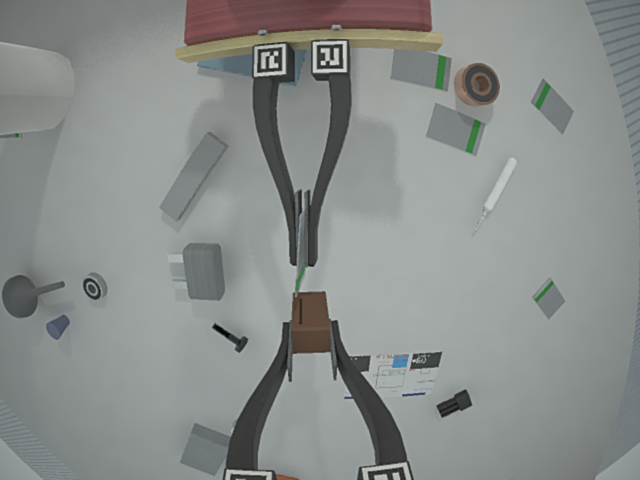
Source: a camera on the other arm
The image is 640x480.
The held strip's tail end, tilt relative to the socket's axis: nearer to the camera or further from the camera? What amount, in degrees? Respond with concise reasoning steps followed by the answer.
If it were straight, the held strip would be seen about 61° from end-on
It's seen about 62° from end-on
Its tail end leans 62 - 61 = 1° further from the camera, so its tip points nearer to the camera
Final answer: 1 degree further

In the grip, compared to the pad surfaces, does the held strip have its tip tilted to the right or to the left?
Left

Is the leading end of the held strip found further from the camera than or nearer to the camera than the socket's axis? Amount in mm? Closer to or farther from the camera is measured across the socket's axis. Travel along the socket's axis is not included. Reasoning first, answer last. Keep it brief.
Tip at (300, 285), socket at (300, 310)
Gap along the axis ≈ 12.0 mm
Pushed straight in, it lands at (301, 304)
Its miss has a component of 5.7 px further from the camera
Scale that way ≈ 1.0 px/mm
Offset = 5.7 / 1.0 = 5.7 mm
Final answer: 5.7 mm further

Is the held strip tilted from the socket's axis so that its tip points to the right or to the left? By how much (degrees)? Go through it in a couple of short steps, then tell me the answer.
Tip at (300, 285)
30 mm back along its center line: (303, 232)
If it were straight, that would be at (297, 232)
The difference has a component of 5.8 px to the right
At about 2.02 px/mm, that's 5.8 / 2.02 = 2.9 mm
Its tail end leans asin(2.9 / 30) = 6° that way, so its tip points to the left
Final answer: 6 degrees left

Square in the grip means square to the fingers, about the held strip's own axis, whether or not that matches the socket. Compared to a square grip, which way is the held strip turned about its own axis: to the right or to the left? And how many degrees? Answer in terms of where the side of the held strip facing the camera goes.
0 degrees

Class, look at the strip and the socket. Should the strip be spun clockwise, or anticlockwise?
anticlockwise

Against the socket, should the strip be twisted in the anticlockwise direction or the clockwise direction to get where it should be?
anticlockwise
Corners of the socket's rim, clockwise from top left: (299, 297), (301, 297), (301, 324), (299, 324)
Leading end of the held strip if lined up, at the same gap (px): (299, 290)
